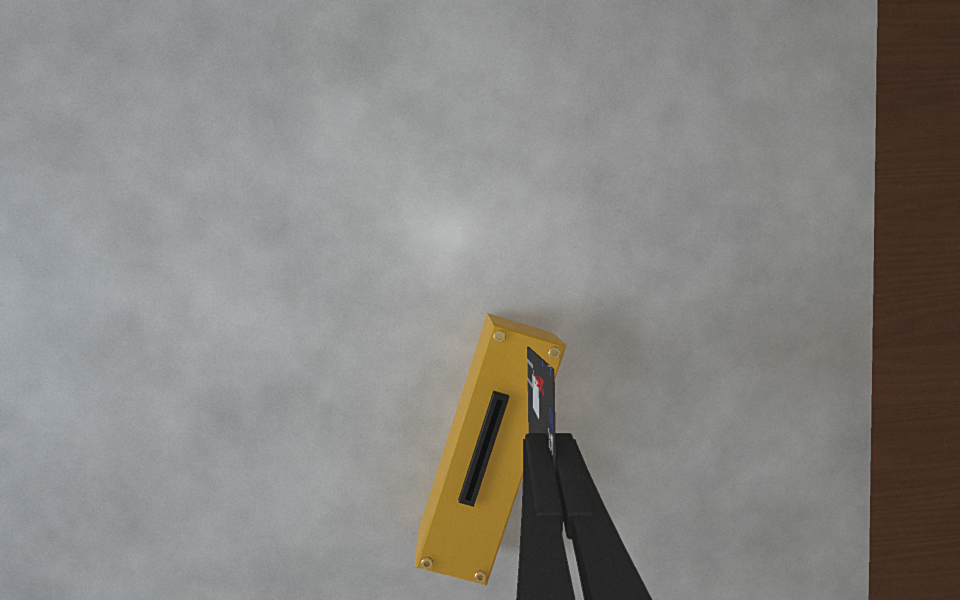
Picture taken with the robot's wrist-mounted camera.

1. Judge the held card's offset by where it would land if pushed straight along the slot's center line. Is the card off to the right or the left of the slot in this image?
The right
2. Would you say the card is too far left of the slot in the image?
No
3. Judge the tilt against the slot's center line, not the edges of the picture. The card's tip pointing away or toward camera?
away
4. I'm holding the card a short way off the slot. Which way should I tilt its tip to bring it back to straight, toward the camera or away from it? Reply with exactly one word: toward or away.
toward
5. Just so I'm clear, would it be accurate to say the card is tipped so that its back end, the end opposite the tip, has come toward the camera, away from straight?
Yes
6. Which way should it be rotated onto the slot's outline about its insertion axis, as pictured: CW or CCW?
CW
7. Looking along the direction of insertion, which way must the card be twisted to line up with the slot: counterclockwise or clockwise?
clockwise
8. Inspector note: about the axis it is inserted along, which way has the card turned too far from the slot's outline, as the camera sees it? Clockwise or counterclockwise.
counterclockwise
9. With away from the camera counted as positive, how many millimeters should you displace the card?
24 mm
